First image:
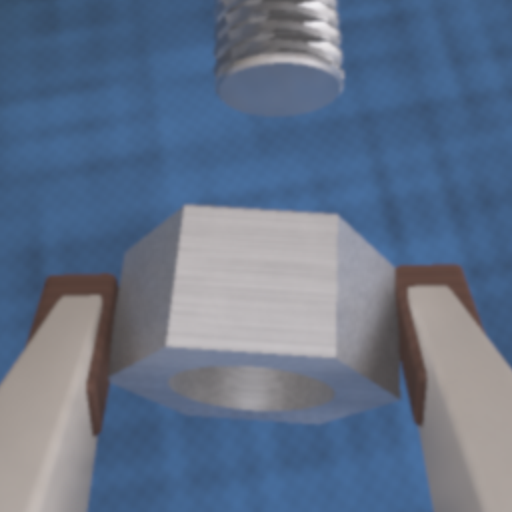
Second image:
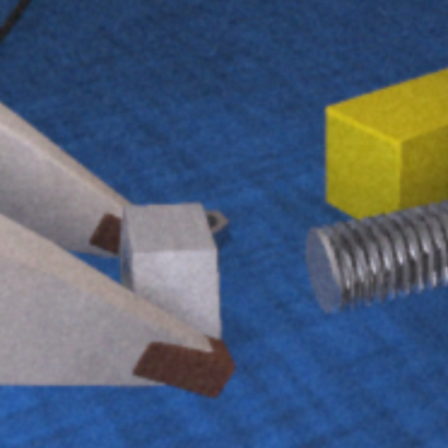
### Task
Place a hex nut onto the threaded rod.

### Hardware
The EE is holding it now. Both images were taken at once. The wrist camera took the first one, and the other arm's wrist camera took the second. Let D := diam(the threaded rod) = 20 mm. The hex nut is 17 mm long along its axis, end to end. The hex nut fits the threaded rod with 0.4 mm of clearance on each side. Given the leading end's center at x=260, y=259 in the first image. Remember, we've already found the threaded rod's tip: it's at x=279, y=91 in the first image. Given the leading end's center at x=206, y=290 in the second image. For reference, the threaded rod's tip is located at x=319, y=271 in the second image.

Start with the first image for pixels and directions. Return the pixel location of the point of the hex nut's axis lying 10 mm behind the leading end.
x=255, y=333

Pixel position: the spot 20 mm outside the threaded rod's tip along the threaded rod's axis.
x=284, y=222

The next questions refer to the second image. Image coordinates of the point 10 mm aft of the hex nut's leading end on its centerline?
x=160, y=292

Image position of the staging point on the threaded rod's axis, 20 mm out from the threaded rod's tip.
x=231, y=290

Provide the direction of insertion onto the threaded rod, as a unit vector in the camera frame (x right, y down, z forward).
[0.88, -0.19, 0.43]

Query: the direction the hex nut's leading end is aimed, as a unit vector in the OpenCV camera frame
[0.91, -0.04, 0.42]

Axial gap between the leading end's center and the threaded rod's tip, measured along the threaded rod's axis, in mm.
25 mm

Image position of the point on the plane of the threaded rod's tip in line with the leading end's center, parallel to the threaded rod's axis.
x=314, y=266

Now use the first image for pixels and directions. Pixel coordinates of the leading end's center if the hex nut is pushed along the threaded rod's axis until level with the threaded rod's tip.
x=256, y=94

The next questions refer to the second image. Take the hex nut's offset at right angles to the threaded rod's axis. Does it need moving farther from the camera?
No.

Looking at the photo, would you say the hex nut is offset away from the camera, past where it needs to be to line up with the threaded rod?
Yes

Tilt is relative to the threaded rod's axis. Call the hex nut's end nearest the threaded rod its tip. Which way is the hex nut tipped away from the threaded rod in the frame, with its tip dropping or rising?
dropping

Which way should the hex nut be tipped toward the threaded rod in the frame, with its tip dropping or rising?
rising

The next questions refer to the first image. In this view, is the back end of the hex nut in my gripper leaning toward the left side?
Yes
